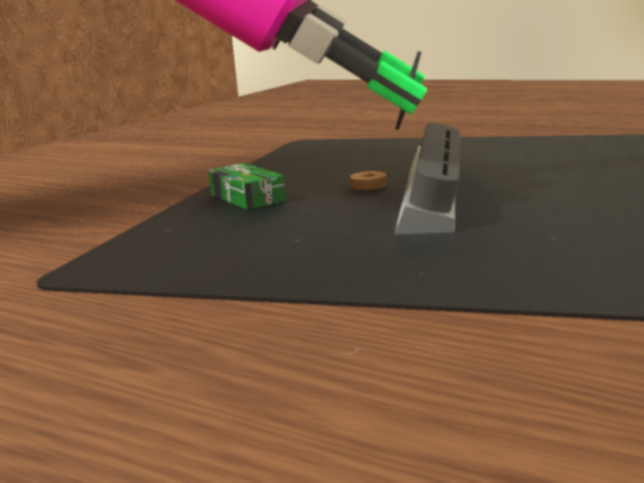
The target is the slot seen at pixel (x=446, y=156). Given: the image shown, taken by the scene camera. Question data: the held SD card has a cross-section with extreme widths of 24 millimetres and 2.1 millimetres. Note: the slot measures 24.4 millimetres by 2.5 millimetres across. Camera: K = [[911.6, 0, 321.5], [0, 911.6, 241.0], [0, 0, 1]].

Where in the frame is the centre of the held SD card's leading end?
[399, 121]

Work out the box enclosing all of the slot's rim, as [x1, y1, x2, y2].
[443, 150, 449, 162]

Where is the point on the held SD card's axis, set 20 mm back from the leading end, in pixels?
[410, 83]

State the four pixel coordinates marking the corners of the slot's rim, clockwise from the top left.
[444, 150], [449, 151], [448, 162], [443, 160]

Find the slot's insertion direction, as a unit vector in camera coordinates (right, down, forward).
[-0.20, 0.93, 0.32]

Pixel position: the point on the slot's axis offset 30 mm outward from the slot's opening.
[461, 95]

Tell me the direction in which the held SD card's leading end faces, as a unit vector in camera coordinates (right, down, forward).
[-0.27, 0.94, -0.23]

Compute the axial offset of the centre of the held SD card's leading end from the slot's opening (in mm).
12

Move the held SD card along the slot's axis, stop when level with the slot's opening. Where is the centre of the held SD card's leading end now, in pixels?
[394, 145]

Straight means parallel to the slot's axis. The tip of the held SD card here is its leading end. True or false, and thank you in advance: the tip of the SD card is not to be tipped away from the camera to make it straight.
False

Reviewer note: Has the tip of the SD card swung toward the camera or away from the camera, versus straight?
The tip has swung 32° toward the camera.

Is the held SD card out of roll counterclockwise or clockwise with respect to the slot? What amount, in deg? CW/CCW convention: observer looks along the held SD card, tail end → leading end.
3° counterclockwise

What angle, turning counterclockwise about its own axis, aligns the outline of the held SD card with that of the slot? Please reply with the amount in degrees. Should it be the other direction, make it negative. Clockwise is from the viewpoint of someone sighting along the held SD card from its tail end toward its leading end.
-3

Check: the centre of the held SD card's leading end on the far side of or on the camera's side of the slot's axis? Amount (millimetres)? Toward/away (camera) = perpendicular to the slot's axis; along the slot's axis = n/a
Can't tell exactly from this view: somewhere between 9 mm to the camera's side and 1 mm to the far side. A closer look or another angle would help.

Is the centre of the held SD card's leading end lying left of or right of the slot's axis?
Left

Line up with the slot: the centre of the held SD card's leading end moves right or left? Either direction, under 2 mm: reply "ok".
Right

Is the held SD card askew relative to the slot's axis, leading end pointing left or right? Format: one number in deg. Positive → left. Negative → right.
1

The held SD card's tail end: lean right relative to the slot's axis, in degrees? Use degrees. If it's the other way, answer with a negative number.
1
